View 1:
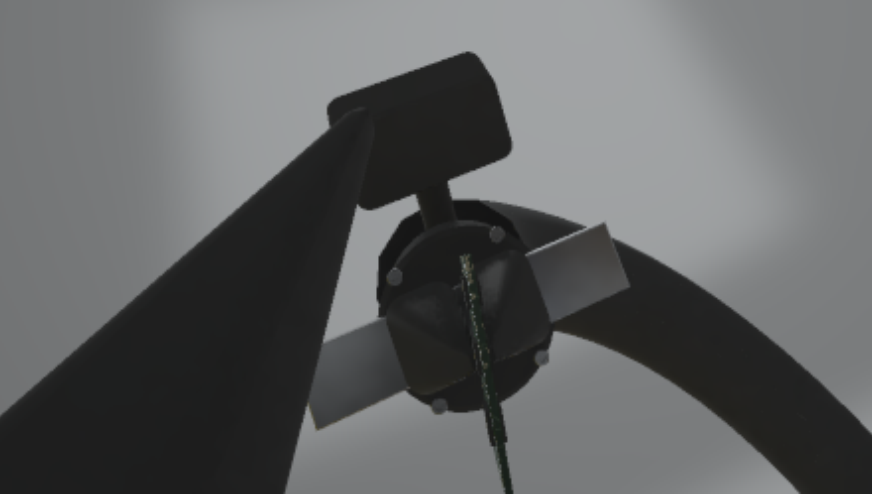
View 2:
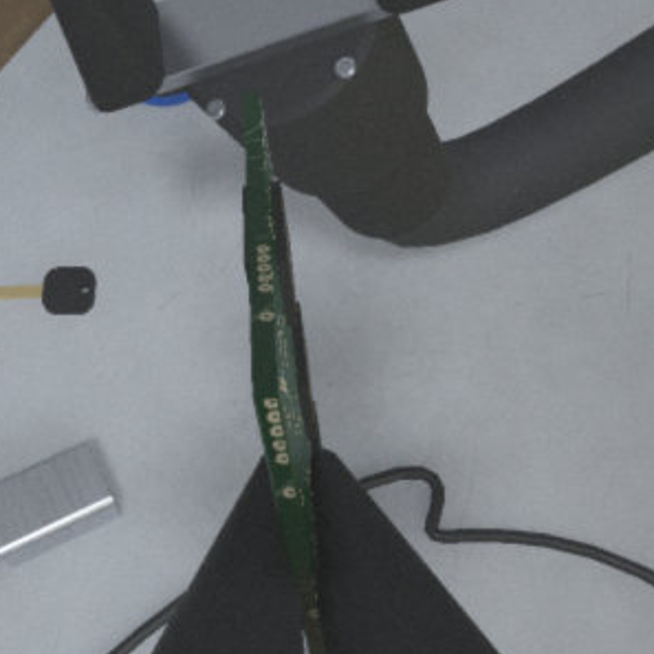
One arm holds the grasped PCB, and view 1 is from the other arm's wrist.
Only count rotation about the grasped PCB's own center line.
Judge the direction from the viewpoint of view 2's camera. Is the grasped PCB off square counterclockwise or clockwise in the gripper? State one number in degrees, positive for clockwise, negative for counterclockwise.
-10
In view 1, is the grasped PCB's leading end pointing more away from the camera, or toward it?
toward
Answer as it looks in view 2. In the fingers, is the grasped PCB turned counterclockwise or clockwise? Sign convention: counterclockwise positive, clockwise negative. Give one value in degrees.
10
